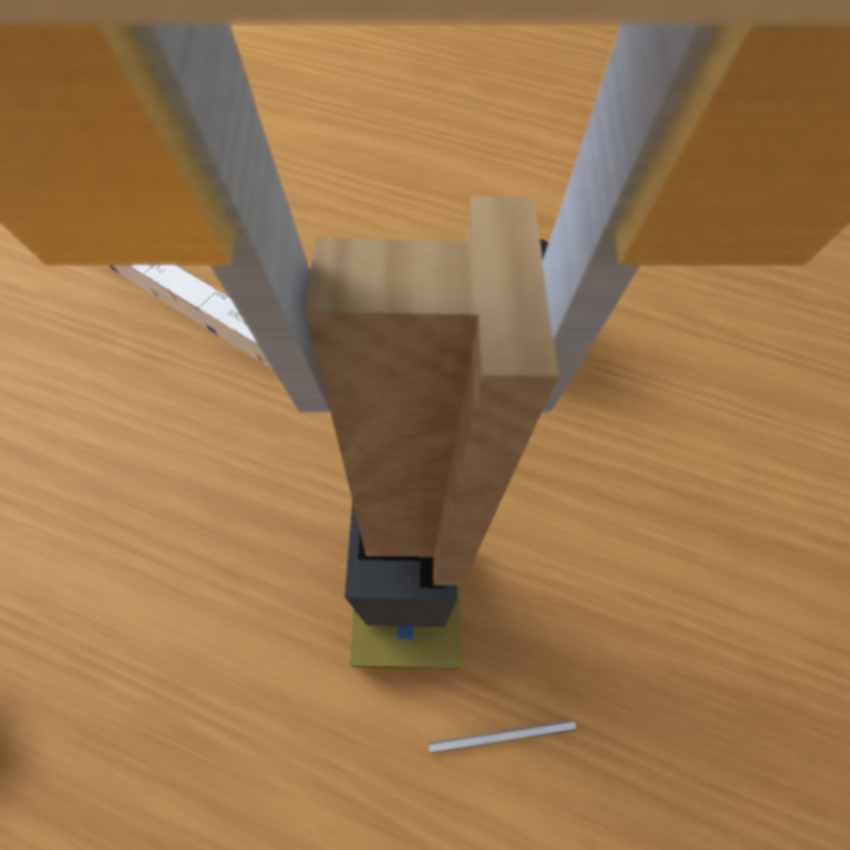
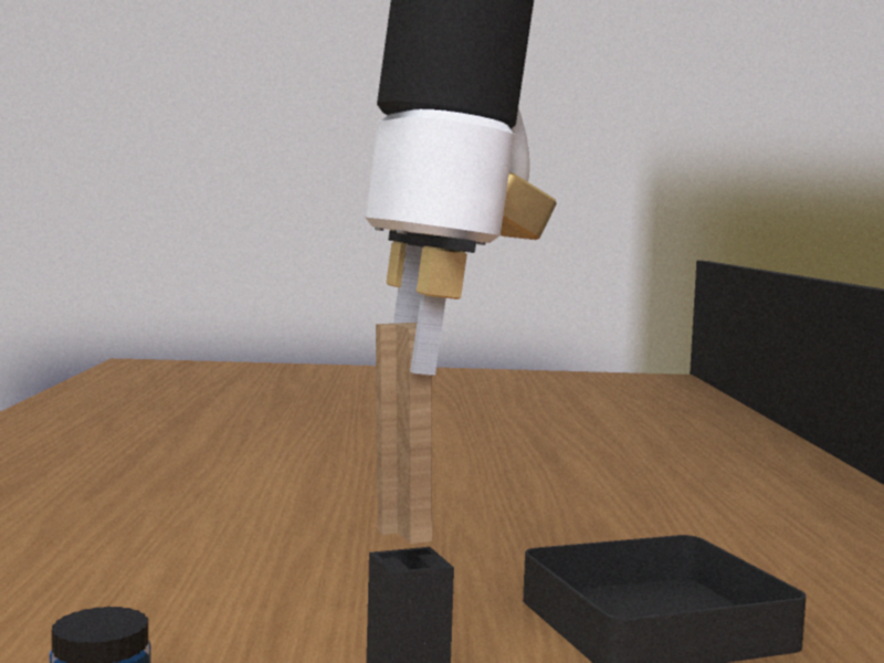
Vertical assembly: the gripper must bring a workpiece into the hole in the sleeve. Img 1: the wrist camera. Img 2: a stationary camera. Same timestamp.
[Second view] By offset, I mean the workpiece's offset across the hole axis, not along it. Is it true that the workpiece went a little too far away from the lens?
Yes

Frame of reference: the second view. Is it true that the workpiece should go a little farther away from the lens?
No

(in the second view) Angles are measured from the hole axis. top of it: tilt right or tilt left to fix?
right
